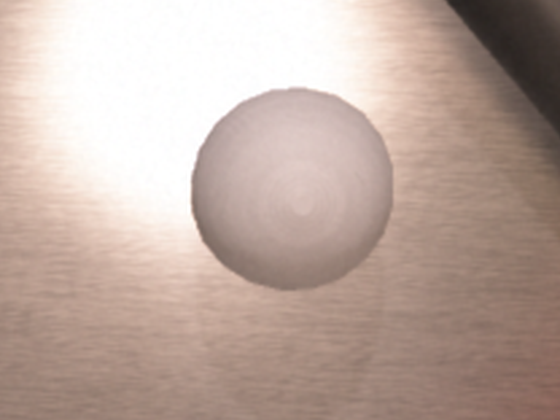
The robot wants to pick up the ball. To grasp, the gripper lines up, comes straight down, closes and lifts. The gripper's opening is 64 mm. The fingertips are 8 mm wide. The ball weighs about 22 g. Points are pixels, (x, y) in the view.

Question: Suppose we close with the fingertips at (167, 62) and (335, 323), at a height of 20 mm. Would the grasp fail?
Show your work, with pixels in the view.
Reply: Way in: clear.
The fingers overlap it by 21 mm from their tips.
Width at the pads: 40 mm
Once gripped, the pads press on it about 10° from head-on.
Weight: about 22 g
Center of mass: (290, 189), 7 mm horizontally from the middle of where it's gripped
The pads can hold that.
Answer: No
